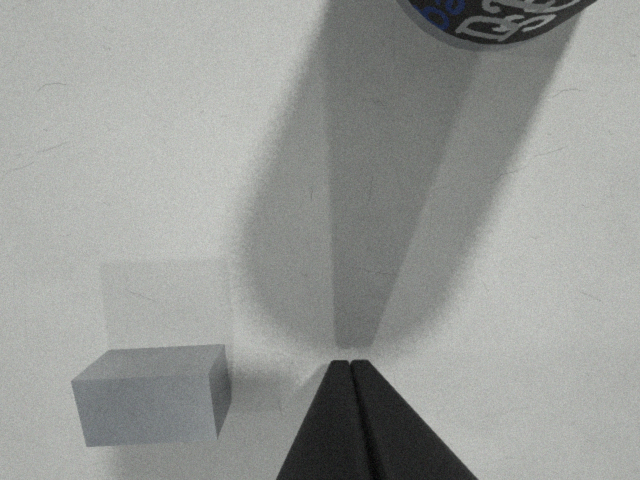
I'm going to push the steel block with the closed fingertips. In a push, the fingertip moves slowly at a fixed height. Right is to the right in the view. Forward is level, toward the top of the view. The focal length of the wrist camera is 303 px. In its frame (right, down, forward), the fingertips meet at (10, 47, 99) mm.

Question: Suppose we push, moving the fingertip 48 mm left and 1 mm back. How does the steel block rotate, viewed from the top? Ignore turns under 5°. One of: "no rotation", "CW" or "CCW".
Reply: no rotation
